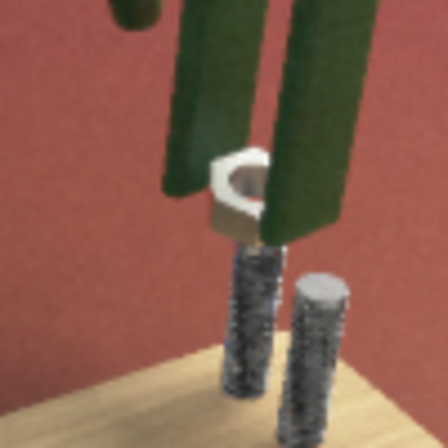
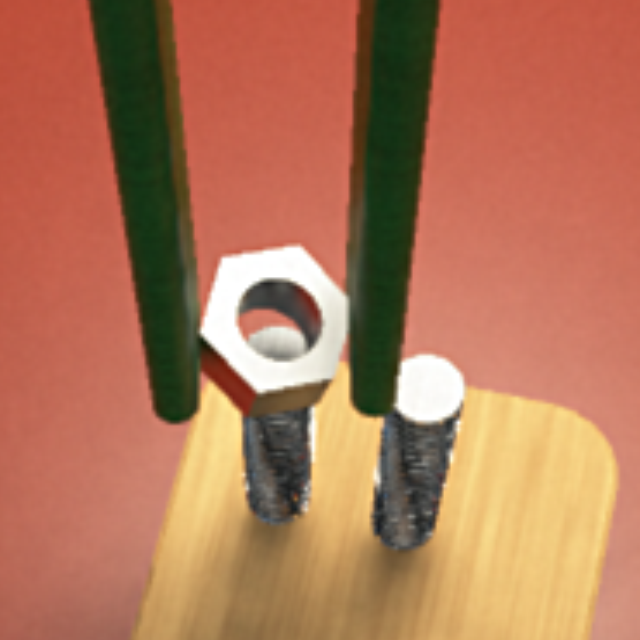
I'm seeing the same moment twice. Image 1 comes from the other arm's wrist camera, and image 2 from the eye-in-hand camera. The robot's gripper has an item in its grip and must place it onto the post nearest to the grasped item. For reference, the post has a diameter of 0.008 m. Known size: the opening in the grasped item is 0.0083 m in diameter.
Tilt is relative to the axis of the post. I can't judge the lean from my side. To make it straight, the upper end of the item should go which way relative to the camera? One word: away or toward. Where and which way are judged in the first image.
away
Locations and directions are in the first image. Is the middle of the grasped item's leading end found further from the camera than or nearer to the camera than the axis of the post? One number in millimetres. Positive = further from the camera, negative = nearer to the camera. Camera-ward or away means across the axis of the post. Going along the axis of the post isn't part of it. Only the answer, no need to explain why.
-1
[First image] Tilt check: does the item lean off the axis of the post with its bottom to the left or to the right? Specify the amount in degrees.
left, 3°
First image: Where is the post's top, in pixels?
(261, 237)
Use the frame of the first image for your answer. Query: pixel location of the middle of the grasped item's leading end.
(250, 215)
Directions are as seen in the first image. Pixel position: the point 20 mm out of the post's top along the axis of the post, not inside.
(275, 118)
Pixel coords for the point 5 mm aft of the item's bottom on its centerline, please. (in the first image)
(255, 191)
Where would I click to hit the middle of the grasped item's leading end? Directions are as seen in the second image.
(265, 350)
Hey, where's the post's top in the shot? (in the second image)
(277, 358)
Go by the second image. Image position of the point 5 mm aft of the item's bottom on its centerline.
(275, 327)
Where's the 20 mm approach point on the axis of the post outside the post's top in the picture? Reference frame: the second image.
(276, 224)
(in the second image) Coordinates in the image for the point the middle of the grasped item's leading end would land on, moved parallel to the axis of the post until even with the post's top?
(265, 374)
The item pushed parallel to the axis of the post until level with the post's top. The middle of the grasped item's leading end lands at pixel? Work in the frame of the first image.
(248, 238)
